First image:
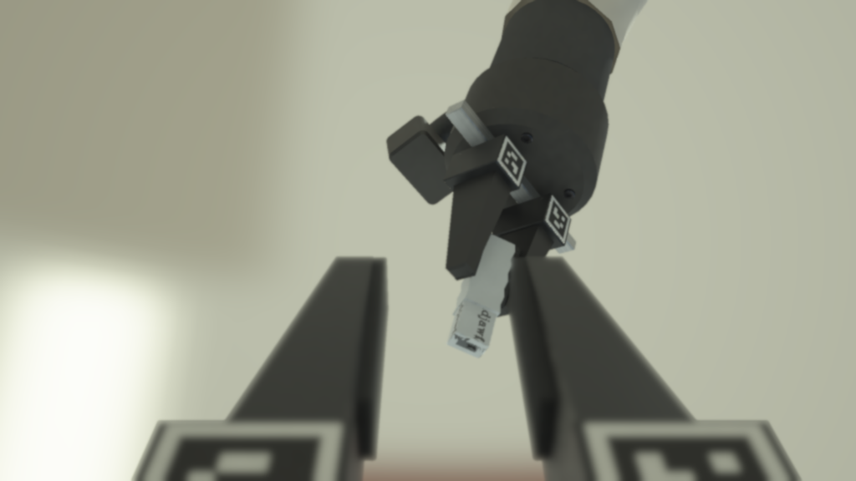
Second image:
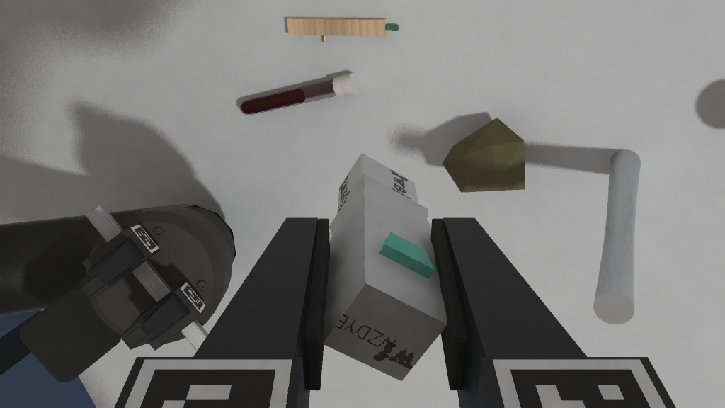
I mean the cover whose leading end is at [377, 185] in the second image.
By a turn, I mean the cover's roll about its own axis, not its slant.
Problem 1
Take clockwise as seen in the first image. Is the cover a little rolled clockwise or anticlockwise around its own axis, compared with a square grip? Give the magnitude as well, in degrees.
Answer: 31 deg anticlockwise
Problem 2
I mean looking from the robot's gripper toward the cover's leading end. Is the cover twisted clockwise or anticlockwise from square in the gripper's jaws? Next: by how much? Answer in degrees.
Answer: 31 deg clockwise
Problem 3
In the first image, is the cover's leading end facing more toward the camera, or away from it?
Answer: Toward
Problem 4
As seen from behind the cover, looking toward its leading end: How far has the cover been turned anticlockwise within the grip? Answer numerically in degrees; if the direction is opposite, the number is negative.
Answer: -31
